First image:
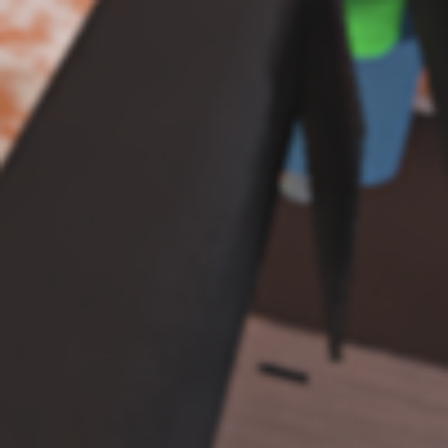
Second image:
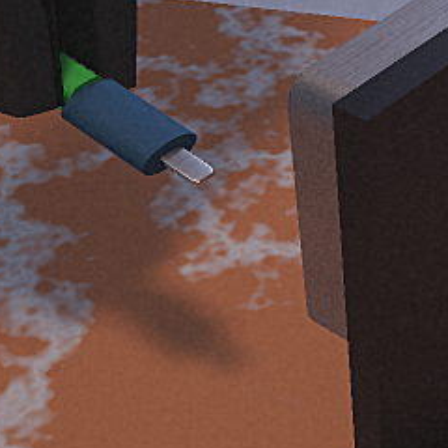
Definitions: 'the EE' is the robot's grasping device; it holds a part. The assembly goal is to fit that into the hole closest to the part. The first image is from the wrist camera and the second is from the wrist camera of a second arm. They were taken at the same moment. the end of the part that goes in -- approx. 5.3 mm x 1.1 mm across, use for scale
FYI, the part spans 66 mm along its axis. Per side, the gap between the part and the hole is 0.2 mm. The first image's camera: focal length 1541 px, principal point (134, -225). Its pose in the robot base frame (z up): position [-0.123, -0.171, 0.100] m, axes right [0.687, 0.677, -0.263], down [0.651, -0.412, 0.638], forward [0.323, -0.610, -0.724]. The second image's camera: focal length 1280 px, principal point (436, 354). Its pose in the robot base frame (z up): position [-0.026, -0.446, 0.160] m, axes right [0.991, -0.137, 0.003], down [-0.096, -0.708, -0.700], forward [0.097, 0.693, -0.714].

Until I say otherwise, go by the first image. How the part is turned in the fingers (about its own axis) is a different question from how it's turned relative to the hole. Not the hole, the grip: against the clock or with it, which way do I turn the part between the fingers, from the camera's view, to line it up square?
against

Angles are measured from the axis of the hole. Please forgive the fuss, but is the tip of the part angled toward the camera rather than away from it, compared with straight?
No

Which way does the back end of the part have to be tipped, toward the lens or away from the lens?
Away from the lens
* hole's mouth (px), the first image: (283, 372)
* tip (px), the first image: (311, 198)
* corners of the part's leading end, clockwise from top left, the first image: (289, 189), (334, 200), (332, 208), (287, 197)
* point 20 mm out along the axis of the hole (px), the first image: (300, 272)
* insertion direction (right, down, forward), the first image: [-0.02, 0.75, 0.67]
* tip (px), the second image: (205, 178)
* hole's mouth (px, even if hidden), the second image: (351, 263)
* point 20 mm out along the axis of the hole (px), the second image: (265, 215)
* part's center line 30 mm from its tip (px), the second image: (92, 101)
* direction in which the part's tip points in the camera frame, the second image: [0.77, 0.53, -0.36]
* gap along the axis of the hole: 34.4 mm
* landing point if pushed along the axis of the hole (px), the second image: (350, 258)
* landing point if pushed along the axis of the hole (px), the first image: (279, 383)

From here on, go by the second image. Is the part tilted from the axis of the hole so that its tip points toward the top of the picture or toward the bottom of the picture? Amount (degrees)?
down, 4°

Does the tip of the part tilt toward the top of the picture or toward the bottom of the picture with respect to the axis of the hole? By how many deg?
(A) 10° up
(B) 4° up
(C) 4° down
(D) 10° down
C
